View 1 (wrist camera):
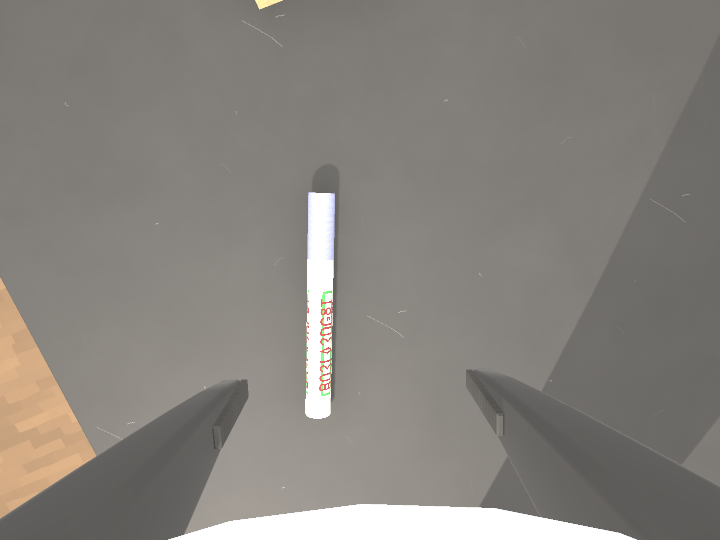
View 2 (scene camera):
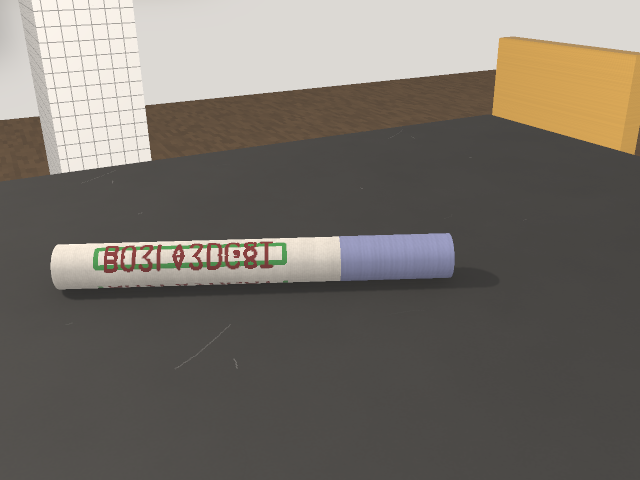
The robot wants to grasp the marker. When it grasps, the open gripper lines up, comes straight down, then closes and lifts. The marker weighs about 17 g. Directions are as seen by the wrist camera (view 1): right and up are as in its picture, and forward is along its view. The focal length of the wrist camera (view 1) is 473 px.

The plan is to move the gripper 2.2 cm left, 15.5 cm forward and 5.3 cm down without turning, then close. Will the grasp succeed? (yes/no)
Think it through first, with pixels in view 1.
Open fingertips: [270, 409] and [378, 404]
Their height above the table: 0.6 cm
Way in: clear.
The fingers overlap it by 1.0 cm from their tips.
Width at the pads: 1.5 cm
Once gripped, the pads press on it head-on.
Weight: about 17 g
Center of mass: [319, 306], 6.9 cm horizontally from the middle of where it's gripped
The pads can hold that.
Answer: yes
